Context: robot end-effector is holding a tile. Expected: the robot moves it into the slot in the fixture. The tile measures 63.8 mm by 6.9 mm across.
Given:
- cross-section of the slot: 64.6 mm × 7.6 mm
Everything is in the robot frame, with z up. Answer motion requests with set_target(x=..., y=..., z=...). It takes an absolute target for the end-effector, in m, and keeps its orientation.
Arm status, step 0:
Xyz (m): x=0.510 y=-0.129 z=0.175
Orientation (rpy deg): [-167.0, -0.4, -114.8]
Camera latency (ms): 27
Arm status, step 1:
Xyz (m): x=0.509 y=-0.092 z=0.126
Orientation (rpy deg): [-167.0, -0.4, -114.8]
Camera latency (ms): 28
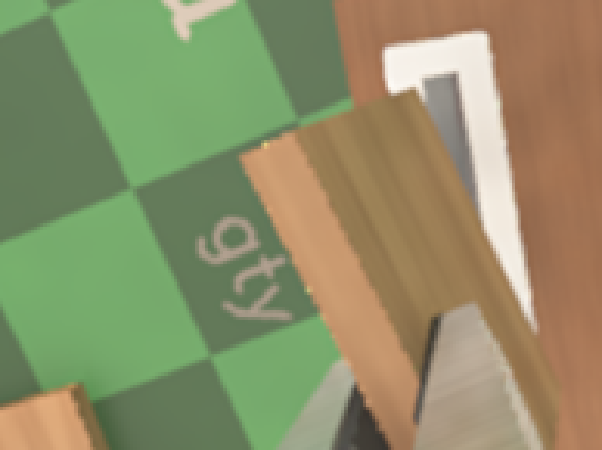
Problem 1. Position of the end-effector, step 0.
x=0.510 y=-0.129 z=0.175
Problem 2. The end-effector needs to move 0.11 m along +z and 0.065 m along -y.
set_target(x=0.509, y=-0.157, z=0.236)
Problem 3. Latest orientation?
[-167.0, -0.4, -114.8]
